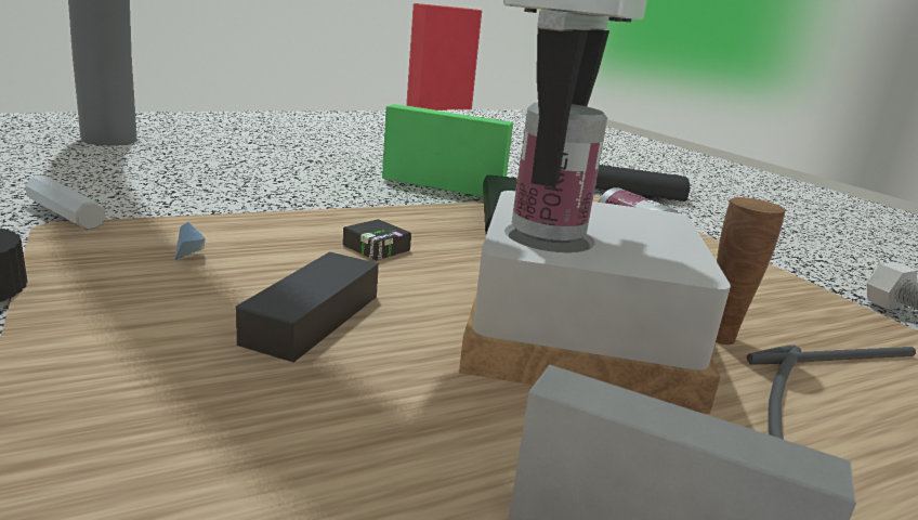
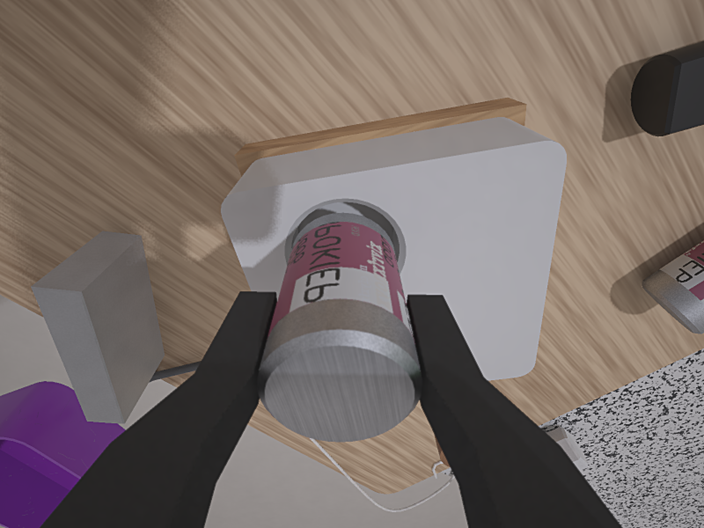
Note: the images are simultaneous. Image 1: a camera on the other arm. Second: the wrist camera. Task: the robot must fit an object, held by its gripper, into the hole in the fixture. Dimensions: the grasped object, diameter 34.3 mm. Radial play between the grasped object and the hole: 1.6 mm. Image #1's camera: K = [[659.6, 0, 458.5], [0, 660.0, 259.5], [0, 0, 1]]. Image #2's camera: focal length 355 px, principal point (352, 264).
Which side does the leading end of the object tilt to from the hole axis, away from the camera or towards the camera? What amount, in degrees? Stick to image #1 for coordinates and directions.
0°
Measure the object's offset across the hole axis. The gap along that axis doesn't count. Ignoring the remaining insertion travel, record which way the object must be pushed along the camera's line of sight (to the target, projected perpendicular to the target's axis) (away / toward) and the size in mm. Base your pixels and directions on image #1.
Away, 0.6 mm
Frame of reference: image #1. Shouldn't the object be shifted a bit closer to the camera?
No
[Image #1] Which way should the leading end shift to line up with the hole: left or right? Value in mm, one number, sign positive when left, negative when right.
-0.9
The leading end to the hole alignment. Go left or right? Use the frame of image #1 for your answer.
Right
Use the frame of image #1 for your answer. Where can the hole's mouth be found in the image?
(549, 236)
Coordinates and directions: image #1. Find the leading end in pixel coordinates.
(548, 231)
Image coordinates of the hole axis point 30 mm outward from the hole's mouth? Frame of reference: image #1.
(559, 172)
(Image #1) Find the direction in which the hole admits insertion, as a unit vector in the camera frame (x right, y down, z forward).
[-0.10, 0.93, 0.37]
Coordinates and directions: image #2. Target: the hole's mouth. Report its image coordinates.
(345, 255)
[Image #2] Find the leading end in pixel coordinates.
(343, 257)
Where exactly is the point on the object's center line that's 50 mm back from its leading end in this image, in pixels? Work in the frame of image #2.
(340, 377)
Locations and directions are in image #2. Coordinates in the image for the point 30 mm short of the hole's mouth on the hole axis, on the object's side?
(344, 312)
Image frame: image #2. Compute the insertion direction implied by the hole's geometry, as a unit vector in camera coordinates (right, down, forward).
[-0.01, -0.53, 0.85]
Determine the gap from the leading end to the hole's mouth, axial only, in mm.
2.5 mm
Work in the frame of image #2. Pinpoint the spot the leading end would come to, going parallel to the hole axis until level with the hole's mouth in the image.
(343, 253)
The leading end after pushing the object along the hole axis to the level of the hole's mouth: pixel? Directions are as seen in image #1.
(547, 236)
